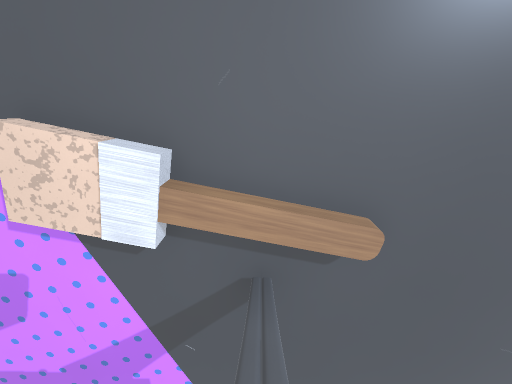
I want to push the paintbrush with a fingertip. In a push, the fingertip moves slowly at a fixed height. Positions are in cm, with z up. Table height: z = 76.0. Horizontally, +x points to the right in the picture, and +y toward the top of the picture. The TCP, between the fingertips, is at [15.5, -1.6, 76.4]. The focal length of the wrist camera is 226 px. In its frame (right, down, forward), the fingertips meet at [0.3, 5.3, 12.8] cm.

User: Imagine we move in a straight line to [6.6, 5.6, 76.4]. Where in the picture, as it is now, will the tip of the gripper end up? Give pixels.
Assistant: [74, 159]

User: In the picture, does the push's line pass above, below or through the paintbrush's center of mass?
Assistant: Below it

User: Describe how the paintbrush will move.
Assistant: It slides, and turns clockwise by about 15° (seen from above).

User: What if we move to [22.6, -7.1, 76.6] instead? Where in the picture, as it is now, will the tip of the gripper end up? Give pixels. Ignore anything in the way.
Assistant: [372, 359]

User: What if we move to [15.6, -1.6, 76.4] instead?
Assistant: [264, 285]
